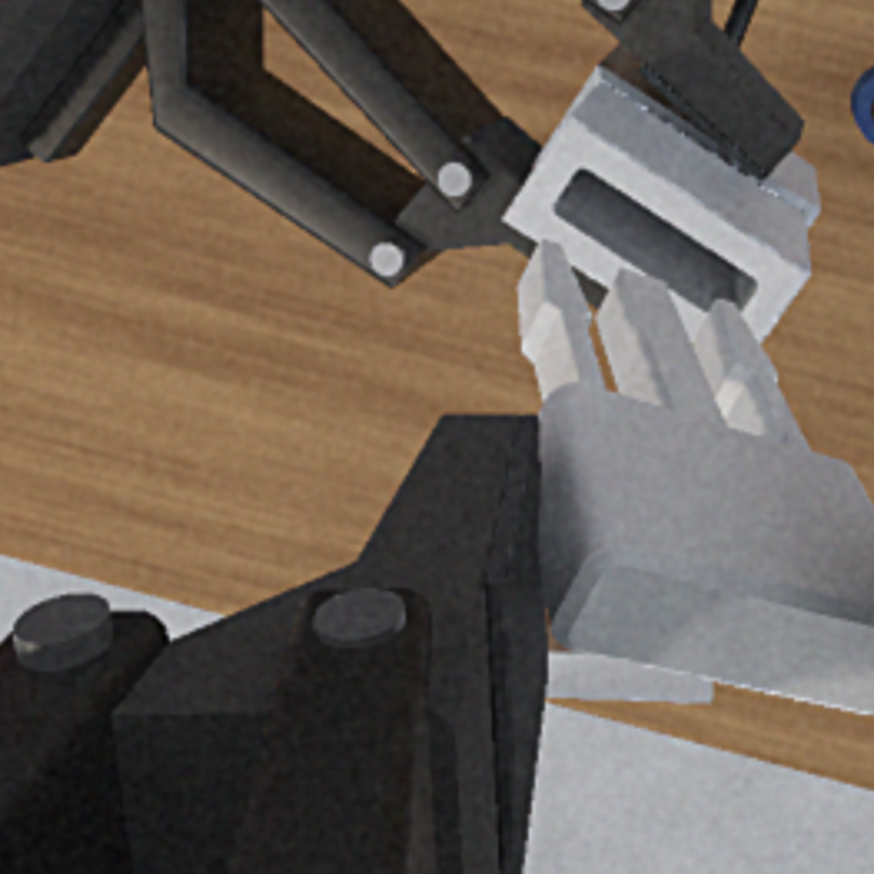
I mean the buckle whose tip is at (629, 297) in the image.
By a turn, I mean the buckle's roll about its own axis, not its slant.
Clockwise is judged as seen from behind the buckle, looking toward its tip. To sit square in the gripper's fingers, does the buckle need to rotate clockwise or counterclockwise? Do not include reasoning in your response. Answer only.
Counterclockwise
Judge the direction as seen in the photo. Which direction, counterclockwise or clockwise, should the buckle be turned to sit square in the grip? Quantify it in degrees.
27° counterclockwise
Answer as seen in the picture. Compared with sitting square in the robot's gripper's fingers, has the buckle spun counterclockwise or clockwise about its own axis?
Clockwise
